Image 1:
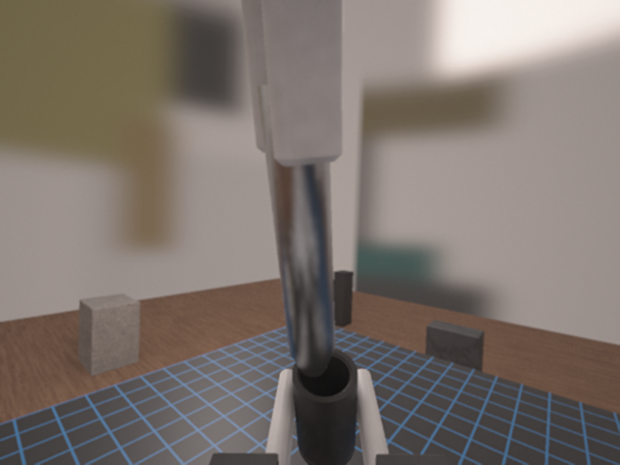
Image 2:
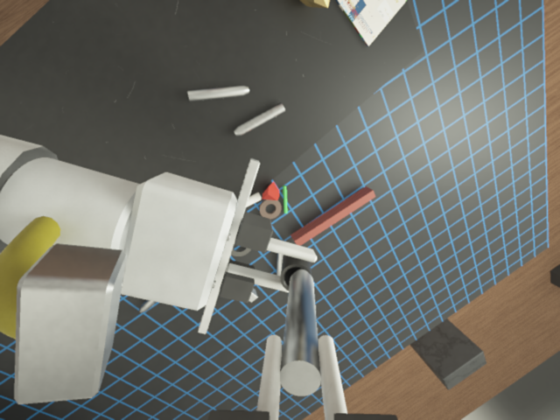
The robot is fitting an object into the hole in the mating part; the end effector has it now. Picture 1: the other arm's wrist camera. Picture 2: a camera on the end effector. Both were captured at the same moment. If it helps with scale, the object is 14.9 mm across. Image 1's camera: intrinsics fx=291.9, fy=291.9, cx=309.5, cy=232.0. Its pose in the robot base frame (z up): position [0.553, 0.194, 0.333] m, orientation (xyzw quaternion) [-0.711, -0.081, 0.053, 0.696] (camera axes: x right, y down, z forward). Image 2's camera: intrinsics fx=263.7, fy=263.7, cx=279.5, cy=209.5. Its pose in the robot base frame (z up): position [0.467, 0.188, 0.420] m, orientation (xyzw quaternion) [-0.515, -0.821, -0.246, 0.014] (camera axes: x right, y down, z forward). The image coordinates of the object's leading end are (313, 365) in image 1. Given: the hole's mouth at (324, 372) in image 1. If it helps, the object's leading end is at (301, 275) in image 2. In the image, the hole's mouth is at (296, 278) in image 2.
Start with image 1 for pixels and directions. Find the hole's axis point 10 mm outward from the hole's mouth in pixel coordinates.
(324, 348)
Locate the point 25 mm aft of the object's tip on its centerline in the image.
(308, 304)
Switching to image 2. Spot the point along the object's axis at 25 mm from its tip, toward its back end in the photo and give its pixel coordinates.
(301, 294)
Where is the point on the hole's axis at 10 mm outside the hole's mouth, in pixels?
(296, 286)
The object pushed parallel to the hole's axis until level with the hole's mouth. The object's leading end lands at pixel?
(301, 275)
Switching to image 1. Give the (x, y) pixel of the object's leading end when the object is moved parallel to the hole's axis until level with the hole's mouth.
(313, 365)
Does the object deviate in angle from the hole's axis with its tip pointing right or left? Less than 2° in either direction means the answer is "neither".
neither
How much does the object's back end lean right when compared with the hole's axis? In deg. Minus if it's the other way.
-1
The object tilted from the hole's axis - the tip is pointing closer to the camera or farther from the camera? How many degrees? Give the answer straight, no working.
2° farther
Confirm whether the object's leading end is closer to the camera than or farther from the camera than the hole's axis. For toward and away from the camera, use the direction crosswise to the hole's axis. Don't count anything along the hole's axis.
farther
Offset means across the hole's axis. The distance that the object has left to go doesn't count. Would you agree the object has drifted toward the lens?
No
